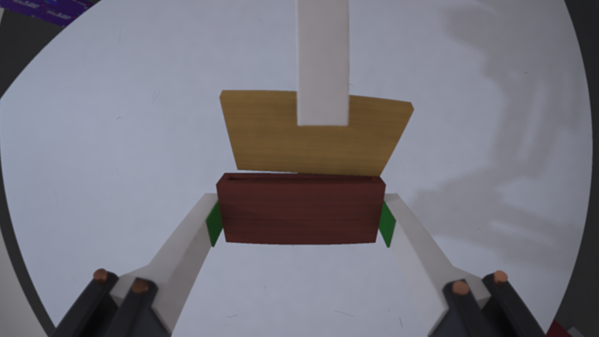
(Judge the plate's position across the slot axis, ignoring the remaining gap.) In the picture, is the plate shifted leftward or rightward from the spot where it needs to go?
It's shifted rightward.
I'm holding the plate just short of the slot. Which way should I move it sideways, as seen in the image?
Left.
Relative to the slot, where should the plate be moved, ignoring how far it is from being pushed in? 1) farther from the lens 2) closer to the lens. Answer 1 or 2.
2
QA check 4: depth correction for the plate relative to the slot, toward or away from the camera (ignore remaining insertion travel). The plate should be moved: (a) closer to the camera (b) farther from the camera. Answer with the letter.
a
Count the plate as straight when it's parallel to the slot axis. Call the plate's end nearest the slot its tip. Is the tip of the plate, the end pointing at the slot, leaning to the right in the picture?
No
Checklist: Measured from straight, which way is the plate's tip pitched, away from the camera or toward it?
The tip is pitched 33° away from the camera.
